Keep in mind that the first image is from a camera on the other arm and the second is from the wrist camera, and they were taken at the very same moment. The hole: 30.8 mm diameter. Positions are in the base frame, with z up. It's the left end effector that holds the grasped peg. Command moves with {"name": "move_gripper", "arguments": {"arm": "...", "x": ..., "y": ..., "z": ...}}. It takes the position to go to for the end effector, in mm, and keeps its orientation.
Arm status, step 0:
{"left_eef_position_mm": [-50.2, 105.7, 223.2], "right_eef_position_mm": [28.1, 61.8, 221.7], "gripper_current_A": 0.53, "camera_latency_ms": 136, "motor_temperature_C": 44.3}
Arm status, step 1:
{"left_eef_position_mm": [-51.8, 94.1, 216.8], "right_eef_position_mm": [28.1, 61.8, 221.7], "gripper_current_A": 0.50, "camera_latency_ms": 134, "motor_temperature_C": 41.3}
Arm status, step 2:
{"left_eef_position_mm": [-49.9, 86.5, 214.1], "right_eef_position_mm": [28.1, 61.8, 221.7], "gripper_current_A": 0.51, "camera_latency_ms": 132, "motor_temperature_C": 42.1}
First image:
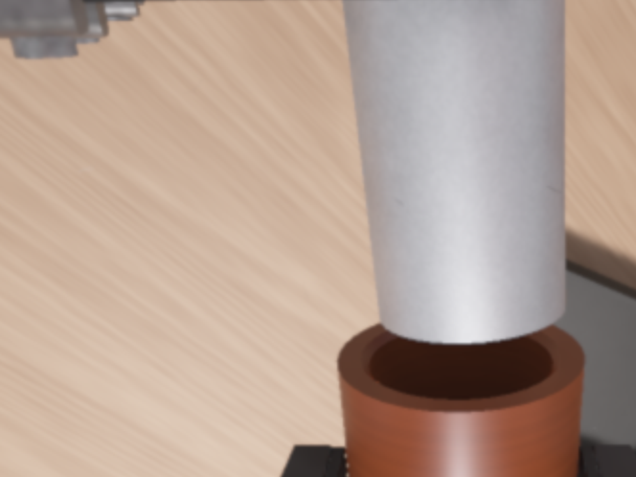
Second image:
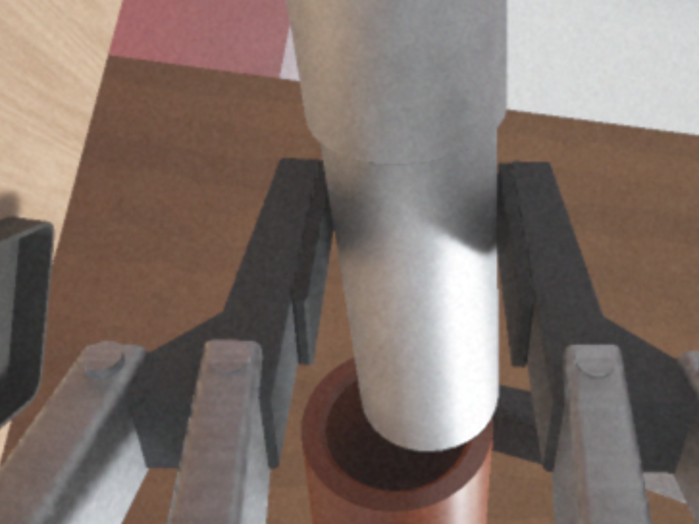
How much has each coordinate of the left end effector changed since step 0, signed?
[0.3, -19.2, -9.1]

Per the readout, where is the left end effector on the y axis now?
86.5 mm
